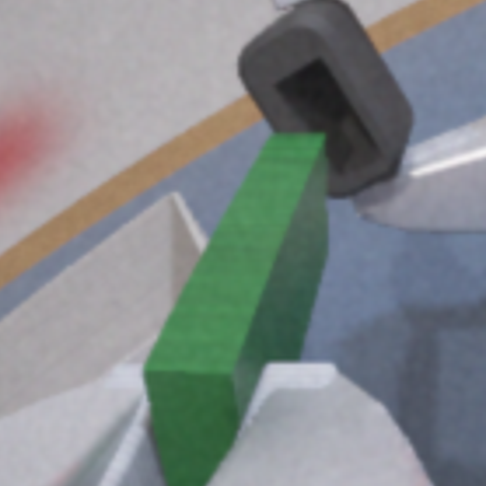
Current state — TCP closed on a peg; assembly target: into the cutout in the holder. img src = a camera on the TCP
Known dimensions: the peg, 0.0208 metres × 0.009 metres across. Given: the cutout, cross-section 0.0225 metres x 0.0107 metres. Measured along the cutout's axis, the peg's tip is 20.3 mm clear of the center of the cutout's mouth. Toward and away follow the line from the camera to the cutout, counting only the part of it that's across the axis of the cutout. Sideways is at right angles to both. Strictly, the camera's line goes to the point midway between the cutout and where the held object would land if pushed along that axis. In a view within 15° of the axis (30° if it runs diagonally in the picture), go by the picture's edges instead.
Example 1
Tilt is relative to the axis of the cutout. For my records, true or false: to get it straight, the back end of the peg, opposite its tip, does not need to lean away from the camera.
False

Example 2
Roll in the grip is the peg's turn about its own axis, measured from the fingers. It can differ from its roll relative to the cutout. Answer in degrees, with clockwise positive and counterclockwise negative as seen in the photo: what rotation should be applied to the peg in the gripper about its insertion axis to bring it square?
-5°

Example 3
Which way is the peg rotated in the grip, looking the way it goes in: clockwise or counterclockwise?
clockwise

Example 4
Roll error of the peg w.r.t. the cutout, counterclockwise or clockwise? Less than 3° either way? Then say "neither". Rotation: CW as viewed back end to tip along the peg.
clockwise

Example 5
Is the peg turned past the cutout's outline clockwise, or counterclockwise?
clockwise

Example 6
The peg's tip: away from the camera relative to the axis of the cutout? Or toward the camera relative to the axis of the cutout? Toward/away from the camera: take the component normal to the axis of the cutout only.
away

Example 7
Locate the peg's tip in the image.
x=300, y=194

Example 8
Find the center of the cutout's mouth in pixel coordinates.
x=329, y=121

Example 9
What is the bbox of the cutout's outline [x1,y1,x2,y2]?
[272, 55, 385, 183]

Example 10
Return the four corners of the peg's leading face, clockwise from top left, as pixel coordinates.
x=269, y=135, x=325, y=135, x=329, y=251, x=277, y=250

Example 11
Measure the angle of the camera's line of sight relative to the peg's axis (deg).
25°

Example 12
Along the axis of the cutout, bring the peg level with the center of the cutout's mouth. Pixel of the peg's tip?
x=324, y=150
